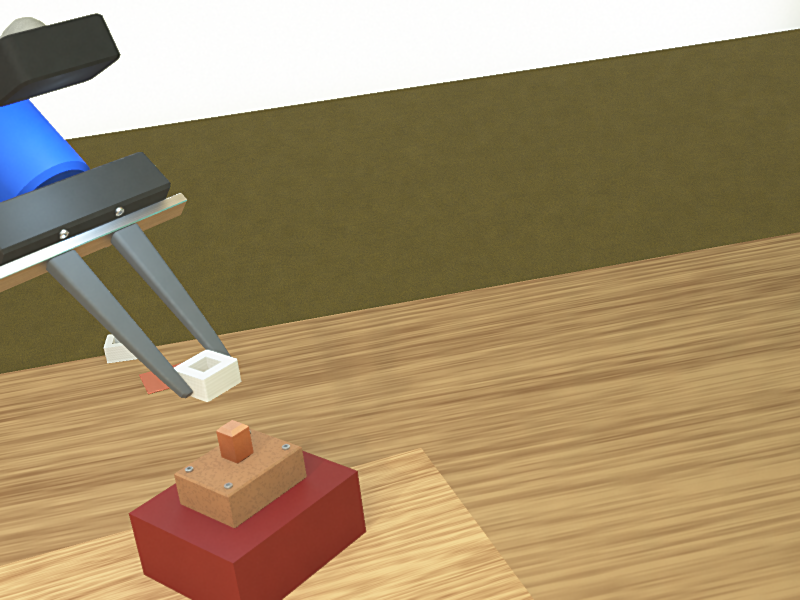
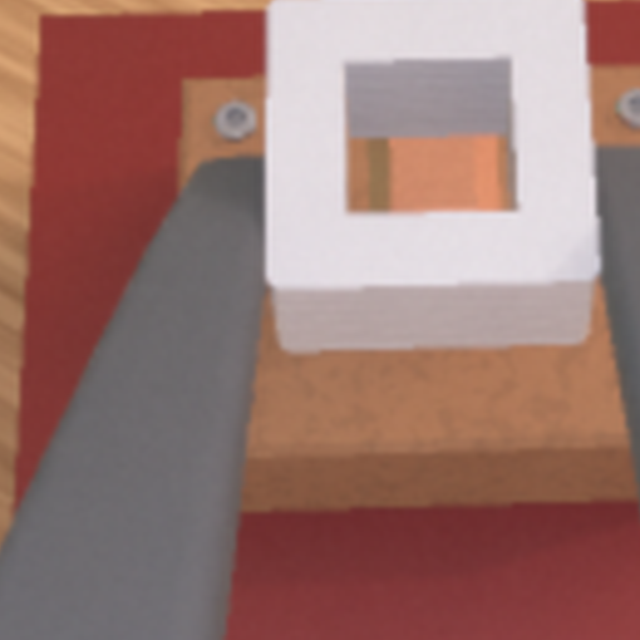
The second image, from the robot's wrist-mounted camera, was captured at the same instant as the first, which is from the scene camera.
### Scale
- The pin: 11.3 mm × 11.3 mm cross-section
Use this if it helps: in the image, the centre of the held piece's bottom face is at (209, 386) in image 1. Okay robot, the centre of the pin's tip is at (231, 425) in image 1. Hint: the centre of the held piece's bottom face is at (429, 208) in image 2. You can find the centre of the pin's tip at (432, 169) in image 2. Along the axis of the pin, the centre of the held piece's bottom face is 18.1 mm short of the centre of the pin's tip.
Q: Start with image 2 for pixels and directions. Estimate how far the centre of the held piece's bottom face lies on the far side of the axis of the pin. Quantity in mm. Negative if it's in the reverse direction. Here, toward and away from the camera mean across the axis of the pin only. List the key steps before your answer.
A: Image 2: bottom at (429, 208), pin at (432, 169)
Image 1: bottom at (209, 386), pin at (231, 425)
Let g be the gap along the axis, d the offset away from image 2's camera, and s the offset to the right in image 2
s ≈ -0.4 mm
In image 2 it looks -2.9 mm out along the axis: 0.43 g + 0.9 d = -2.9
In image 1 it looks 20.5 mm out along the axis: 0.88 g - 0.38 d - 0.3 s = 20.5
Solving: g = 18.0 mm, d = -11.8 mm
So: -11.8
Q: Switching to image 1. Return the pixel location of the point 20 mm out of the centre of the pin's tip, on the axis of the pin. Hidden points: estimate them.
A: (224, 389)
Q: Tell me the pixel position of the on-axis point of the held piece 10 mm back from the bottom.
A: (205, 368)
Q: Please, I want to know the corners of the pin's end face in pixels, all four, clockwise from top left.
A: (221, 426), (232, 419), (242, 423), (231, 430)
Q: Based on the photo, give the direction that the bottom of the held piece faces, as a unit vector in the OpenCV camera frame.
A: [0.11, 0.90, 0.41]
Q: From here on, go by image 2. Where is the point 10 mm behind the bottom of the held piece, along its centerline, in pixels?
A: (429, 150)
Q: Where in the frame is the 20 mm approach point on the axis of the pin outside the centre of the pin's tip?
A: (429, 57)
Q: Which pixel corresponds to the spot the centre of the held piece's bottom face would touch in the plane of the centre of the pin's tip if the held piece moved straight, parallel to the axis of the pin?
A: (432, 297)
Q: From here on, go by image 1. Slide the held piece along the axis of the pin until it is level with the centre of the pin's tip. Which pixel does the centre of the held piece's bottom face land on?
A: (215, 418)
